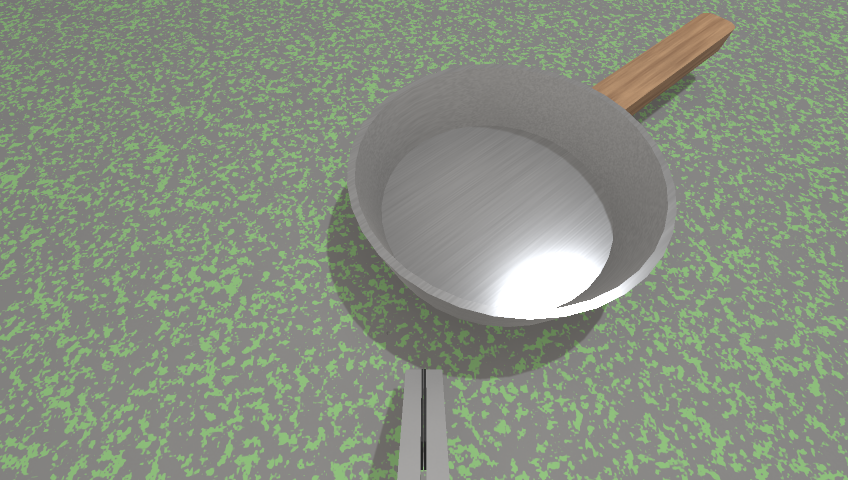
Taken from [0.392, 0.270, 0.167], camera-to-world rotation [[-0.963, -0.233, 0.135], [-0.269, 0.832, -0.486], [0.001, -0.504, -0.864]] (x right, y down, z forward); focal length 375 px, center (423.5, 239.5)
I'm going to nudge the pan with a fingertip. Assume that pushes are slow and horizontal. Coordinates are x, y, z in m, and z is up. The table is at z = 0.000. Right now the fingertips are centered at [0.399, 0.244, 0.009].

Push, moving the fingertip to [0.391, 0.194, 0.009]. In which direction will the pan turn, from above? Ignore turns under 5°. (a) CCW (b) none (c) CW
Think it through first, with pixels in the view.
The push goes from [423, 381] to [470, 276].
In the view, it goes mostly up.
The center of mass is at [512, 186]. Projected to the push's height, it's at [510, 190].
The push's line passes through the center of mass.
Pushing up, through the center of mass, slides it with almost no turn.
Answer: b
